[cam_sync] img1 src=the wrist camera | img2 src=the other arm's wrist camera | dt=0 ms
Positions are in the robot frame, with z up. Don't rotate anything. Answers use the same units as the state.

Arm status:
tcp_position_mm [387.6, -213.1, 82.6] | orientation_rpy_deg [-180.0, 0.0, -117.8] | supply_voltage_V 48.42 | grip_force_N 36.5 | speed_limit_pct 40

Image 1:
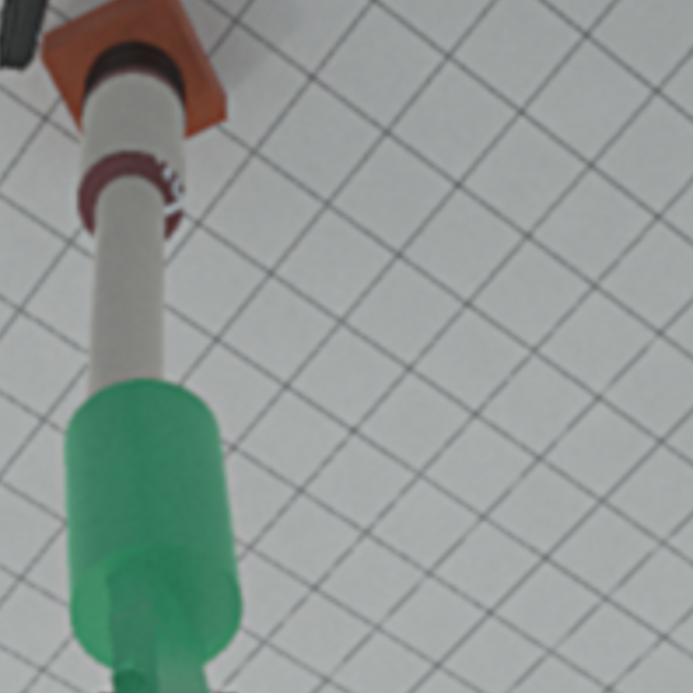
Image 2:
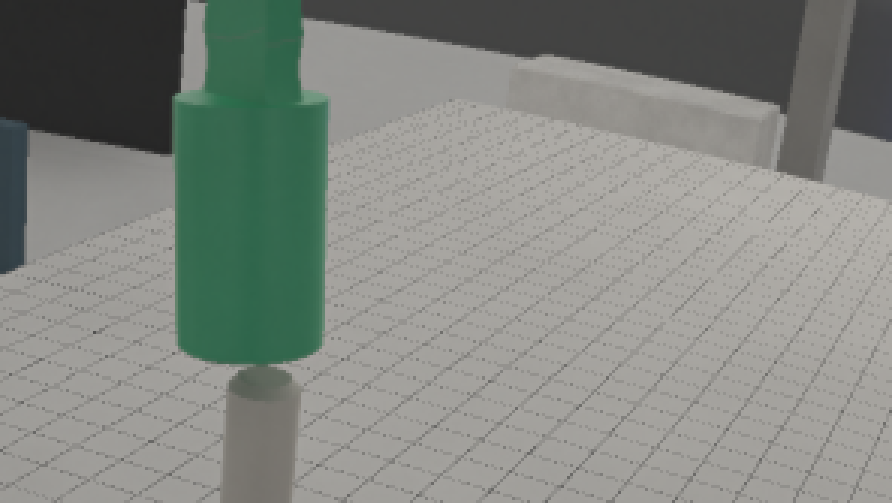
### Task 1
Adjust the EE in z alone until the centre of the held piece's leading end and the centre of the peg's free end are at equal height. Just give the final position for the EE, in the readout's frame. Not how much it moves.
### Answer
[387.6, -213.1, 79.3]

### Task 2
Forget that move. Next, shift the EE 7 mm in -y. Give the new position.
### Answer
[387.6, -220.1, 82.6]
